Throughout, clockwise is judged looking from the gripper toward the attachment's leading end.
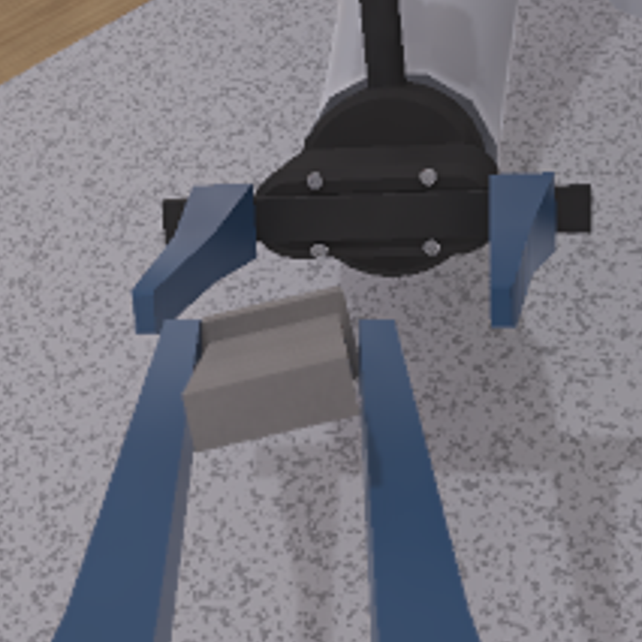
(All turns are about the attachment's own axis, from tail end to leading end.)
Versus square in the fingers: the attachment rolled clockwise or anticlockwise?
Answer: Anticlockwise
